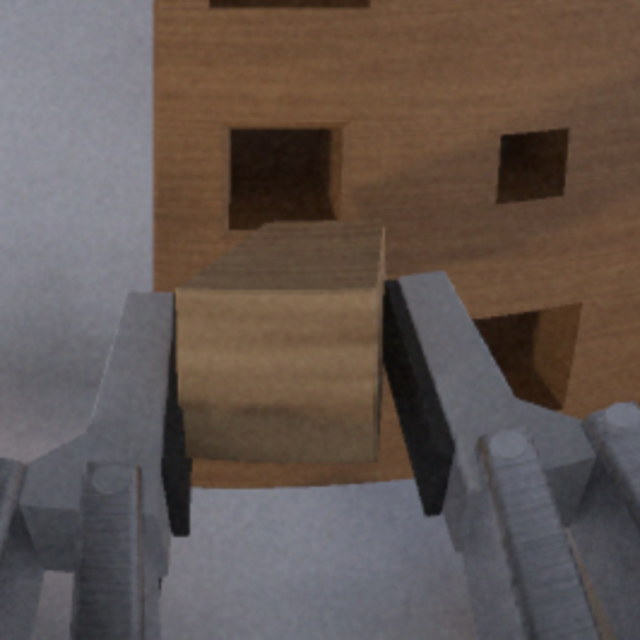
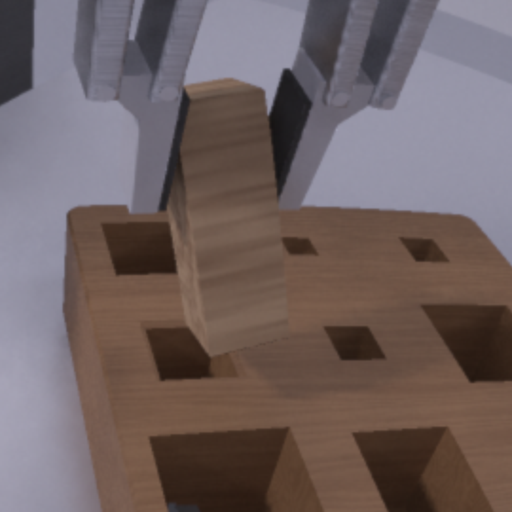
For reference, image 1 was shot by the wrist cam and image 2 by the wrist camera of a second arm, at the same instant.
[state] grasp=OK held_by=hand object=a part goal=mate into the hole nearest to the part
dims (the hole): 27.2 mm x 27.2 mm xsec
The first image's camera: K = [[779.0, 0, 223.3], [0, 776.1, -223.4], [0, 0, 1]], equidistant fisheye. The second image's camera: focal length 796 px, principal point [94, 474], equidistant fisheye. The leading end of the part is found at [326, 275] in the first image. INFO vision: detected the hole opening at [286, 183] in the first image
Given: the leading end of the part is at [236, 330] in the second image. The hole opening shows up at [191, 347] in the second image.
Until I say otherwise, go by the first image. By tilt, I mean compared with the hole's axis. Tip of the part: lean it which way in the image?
Left

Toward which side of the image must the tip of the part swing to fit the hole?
Left

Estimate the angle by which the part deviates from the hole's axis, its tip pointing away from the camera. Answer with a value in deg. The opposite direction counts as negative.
+17.6

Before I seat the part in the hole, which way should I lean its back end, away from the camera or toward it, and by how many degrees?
Away from the camera, by 17.6 degrees.

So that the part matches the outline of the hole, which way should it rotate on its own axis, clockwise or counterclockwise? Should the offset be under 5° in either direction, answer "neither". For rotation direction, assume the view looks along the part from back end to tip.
neither

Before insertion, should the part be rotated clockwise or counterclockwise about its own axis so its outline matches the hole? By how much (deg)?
clockwise, 3.3°

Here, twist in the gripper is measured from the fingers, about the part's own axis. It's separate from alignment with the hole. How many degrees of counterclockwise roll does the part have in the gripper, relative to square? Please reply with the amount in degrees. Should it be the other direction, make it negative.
-1.5

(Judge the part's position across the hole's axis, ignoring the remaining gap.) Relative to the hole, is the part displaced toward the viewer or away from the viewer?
Away from the viewer

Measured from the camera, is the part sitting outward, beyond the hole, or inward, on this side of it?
Outward

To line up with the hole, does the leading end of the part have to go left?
yes

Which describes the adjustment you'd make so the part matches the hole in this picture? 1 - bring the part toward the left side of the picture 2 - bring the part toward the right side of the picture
1
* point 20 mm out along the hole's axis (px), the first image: [293, 212]
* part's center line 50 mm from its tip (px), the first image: [300, 331]
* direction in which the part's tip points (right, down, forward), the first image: [0.21, 0.43, 0.88]
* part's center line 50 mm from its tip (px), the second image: [217, 179]
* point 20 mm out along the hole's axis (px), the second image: [200, 301]
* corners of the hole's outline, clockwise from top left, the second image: [145, 324], [219, 321], [239, 372], [161, 376]
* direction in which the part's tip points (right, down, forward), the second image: [0.19, 0.79, 0.59]
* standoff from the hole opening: 20.5 mm
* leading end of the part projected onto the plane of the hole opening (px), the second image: [225, 378]
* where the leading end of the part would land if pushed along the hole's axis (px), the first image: [316, 240]

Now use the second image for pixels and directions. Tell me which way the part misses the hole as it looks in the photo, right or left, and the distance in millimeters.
Right, 13.2 millimeters

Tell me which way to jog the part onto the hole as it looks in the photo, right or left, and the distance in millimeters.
Left, 13.2 millimeters
